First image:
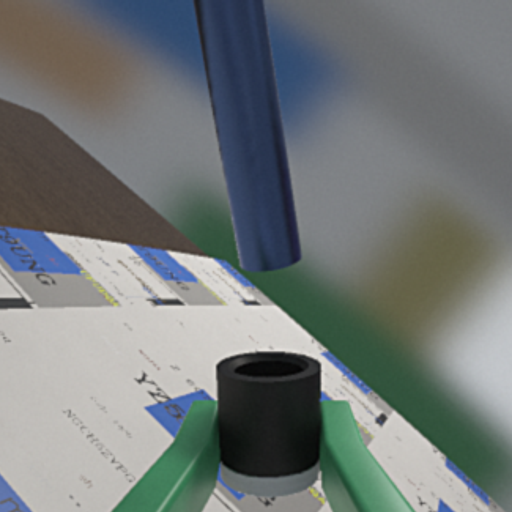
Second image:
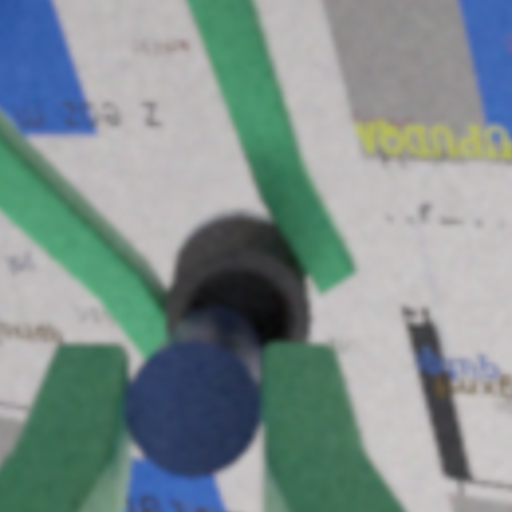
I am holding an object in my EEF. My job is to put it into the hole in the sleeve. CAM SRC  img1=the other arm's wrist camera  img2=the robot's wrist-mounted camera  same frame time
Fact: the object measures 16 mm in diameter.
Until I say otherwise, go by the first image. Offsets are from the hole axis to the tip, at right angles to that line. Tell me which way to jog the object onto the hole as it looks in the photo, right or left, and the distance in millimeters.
Left, 1.0 millimeters

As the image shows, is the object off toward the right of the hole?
Yes

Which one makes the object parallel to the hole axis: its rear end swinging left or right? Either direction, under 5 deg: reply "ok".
right

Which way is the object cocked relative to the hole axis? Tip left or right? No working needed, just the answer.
right

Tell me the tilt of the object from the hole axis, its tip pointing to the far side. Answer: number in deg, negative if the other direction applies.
13

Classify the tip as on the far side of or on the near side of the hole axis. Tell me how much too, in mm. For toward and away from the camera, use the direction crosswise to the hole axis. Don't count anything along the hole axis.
5.7 mm to the near side

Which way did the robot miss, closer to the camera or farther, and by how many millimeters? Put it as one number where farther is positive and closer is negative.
-5.7 mm
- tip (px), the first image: (271, 260)
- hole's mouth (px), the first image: (268, 365)
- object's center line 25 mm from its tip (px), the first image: (255, 165)
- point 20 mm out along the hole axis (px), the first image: (267, 294)
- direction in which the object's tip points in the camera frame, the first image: [0.14, 0.85, 0.51]
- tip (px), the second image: (214, 351)
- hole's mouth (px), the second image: (238, 321)
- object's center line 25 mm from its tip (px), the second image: (210, 362)
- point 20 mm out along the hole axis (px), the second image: (237, 354)
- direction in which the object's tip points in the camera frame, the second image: [0.00, -0.02, 1.00]
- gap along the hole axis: 29.8 mm
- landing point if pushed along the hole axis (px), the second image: (218, 301)
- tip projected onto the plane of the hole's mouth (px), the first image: (272, 371)
